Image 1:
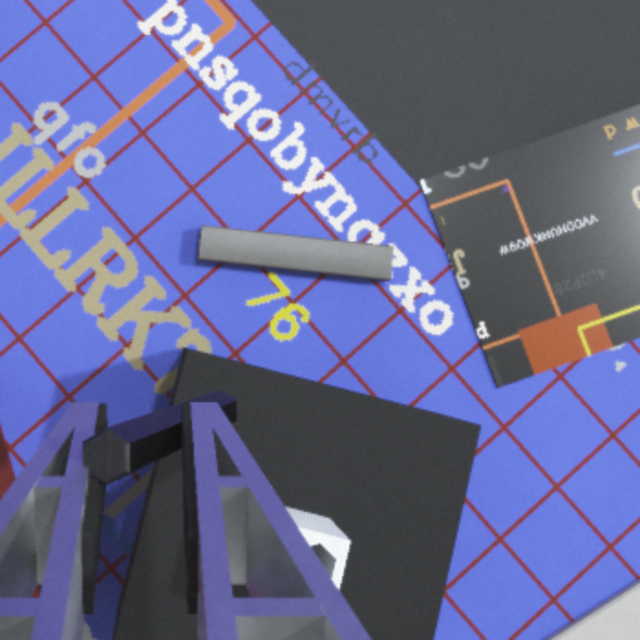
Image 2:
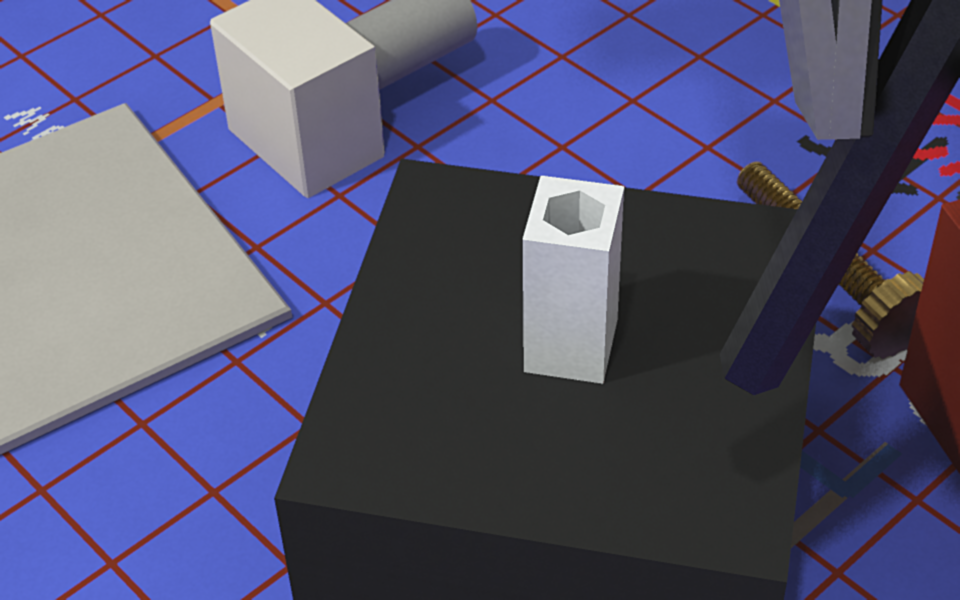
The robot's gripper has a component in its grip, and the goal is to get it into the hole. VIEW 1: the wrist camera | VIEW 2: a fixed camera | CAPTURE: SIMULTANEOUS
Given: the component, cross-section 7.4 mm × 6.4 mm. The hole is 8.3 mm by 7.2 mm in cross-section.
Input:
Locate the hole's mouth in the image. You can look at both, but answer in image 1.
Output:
(315, 565)

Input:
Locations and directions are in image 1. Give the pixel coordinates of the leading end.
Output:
(220, 409)

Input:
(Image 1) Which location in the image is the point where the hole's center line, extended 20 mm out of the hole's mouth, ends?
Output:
(332, 591)

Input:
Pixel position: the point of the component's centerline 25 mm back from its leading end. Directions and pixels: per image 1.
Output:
(184, 424)

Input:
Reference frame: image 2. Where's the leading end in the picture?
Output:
(747, 373)

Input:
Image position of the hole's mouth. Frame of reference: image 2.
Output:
(574, 212)

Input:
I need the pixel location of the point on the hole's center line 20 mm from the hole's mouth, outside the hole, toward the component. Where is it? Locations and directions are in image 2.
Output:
(576, 85)

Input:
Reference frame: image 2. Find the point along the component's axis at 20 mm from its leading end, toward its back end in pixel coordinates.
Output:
(819, 245)

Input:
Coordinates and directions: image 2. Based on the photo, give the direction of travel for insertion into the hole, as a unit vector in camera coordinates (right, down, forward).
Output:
[0.02, 0.69, 0.73]

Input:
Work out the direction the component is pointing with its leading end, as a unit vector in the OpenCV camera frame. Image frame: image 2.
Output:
[-0.27, 0.69, 0.67]

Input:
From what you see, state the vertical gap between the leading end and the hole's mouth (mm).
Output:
1.0

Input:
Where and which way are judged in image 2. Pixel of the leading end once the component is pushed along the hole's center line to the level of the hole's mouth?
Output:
(746, 379)

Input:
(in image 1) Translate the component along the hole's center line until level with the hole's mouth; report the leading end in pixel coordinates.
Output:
(220, 409)

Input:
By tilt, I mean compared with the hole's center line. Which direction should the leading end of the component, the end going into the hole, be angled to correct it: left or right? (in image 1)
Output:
left

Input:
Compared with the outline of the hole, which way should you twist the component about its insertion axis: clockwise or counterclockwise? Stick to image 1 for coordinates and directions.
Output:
Twist it clockwise.

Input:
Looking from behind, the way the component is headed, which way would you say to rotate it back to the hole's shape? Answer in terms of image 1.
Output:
Clockwise.

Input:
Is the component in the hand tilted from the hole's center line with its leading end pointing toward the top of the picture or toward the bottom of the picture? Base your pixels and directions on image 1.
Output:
up

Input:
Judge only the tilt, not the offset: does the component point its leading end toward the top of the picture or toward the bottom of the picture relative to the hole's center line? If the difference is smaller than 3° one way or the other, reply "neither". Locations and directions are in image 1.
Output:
neither

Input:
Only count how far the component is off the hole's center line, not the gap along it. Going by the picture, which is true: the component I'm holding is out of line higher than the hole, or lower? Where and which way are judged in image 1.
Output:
higher

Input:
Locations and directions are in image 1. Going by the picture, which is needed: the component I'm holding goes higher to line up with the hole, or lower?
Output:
lower

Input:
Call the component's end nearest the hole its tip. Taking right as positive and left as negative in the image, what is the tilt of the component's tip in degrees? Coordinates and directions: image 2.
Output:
-17°

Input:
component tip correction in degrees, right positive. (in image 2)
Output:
17
